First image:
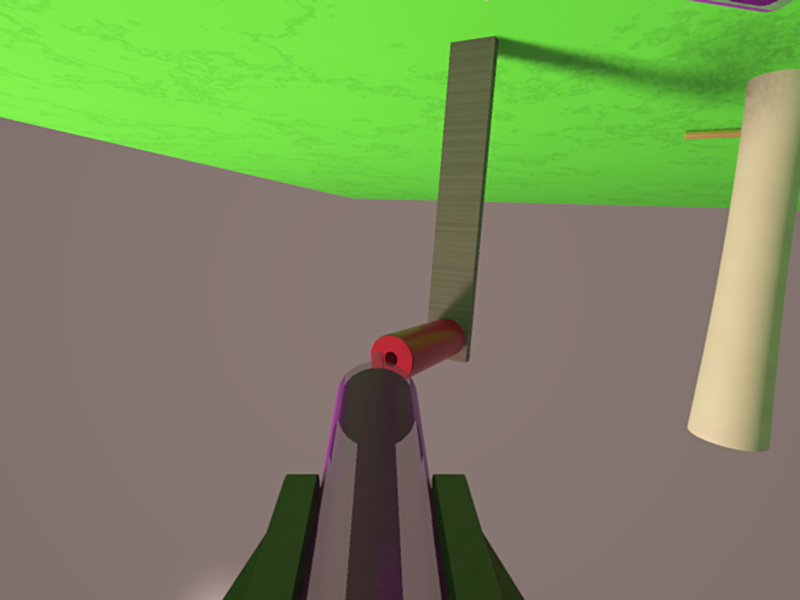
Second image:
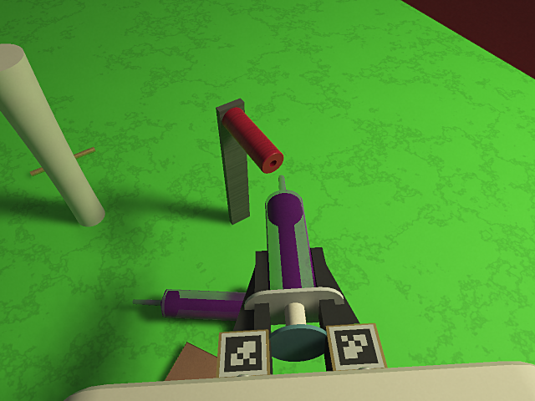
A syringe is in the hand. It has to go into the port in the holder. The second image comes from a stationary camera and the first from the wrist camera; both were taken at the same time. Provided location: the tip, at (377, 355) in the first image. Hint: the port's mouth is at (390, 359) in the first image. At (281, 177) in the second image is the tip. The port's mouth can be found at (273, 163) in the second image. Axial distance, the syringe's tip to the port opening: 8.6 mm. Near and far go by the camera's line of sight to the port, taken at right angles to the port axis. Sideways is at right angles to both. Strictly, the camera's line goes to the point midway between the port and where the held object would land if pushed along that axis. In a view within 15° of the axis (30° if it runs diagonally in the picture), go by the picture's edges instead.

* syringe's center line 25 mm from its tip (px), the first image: (377, 404)
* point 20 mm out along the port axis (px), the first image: (353, 373)
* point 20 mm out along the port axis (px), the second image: (294, 187)
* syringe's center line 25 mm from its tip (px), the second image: (284, 208)
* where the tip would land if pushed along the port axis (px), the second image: (272, 167)
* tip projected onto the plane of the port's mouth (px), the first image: (392, 350)
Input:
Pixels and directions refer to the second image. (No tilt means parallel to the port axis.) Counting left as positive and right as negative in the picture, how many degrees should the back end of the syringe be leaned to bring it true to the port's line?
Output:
-20°
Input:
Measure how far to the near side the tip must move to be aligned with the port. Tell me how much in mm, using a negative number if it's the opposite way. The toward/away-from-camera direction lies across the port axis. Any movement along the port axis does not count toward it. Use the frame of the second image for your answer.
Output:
2.2
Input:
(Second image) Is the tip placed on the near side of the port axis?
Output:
no
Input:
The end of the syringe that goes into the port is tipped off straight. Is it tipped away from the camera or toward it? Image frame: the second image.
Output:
away
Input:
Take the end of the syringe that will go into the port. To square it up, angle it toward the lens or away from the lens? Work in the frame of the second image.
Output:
Toward the lens
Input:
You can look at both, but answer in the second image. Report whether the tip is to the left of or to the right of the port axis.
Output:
left
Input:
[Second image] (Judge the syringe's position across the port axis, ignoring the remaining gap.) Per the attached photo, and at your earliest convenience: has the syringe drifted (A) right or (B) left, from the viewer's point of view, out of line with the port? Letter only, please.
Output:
B
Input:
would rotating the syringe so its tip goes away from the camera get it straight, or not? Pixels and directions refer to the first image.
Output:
no
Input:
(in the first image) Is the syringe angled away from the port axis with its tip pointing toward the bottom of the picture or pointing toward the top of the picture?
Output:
up
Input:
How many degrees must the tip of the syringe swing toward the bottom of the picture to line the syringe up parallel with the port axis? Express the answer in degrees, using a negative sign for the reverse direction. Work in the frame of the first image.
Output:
25
